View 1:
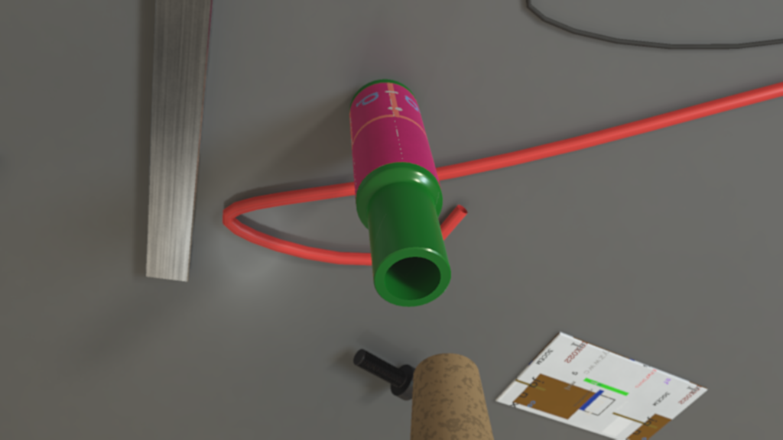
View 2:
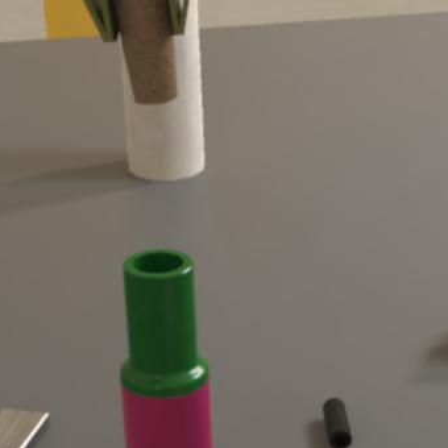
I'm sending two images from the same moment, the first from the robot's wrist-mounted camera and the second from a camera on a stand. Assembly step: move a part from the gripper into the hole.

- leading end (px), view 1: (446, 375)
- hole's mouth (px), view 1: (412, 278)
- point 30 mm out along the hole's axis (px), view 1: (425, 356)
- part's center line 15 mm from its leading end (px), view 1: (451, 436)
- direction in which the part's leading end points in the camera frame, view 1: [0.00, -0.58, 0.81]
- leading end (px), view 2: (156, 97)
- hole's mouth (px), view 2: (158, 262)
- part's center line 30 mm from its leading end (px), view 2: (142, 5)
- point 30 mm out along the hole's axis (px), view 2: (152, 176)
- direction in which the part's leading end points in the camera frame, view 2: [0.09, 0.87, 0.49]
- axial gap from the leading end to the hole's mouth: 50.4 mm
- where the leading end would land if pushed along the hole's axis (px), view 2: (164, 242)
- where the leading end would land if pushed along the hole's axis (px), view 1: (417, 234)
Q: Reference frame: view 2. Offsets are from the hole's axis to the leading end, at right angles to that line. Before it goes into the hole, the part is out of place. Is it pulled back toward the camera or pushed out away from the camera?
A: Pushed out
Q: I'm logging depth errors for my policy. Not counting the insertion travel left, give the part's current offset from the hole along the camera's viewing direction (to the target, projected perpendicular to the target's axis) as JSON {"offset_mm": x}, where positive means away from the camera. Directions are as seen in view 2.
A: {"offset_mm": 16.1}
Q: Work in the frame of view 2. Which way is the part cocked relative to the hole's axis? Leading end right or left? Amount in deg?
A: right, 5°
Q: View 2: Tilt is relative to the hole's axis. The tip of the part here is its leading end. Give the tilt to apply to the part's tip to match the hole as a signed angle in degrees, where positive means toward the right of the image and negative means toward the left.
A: -5°
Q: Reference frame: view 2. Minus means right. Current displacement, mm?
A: -2.5 mm
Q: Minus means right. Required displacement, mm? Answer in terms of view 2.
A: 2.5 mm
